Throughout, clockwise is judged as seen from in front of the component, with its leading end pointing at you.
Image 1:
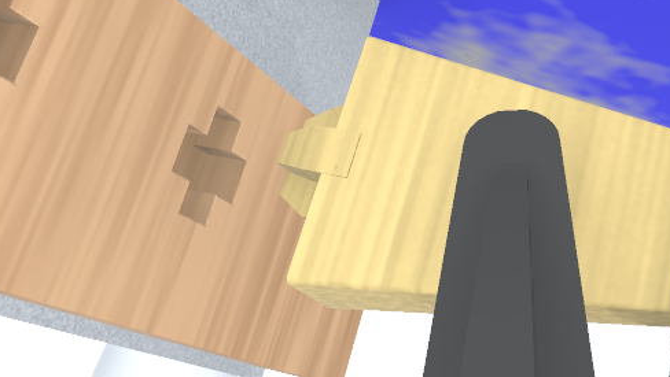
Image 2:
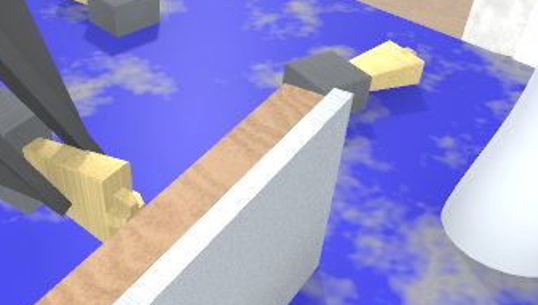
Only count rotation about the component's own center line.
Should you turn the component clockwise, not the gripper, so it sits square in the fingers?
No
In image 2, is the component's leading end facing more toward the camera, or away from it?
Toward
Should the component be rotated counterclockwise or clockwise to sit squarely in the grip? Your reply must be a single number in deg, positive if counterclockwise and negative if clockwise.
24
